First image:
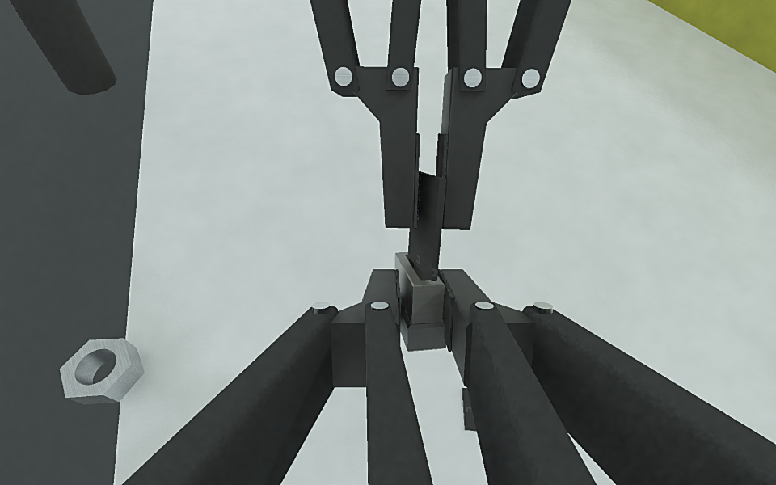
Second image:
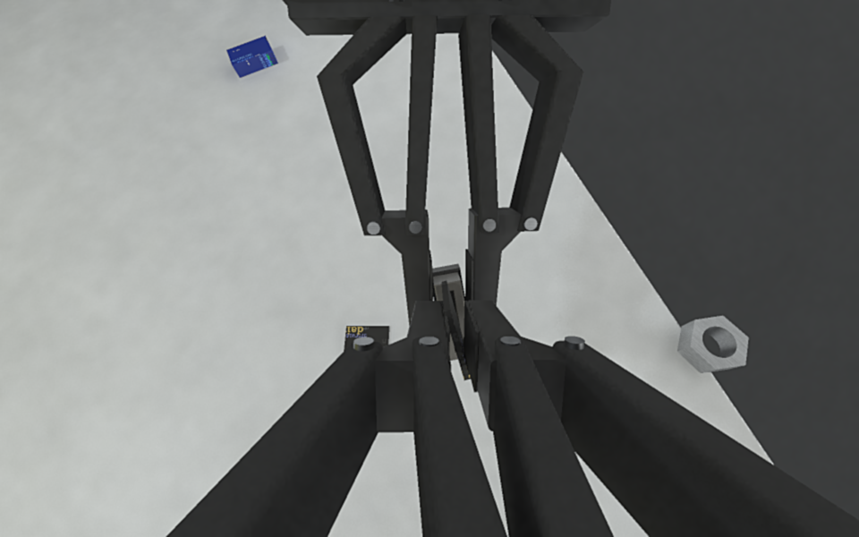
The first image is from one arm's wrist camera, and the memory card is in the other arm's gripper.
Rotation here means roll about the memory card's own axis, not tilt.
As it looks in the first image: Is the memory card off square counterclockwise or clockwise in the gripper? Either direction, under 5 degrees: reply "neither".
Counterclockwise
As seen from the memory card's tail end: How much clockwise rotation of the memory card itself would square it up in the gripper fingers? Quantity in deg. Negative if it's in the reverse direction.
+16
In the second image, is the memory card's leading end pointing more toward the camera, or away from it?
Away
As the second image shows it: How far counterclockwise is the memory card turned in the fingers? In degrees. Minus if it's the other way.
+16
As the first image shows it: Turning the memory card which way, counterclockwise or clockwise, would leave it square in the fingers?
Clockwise
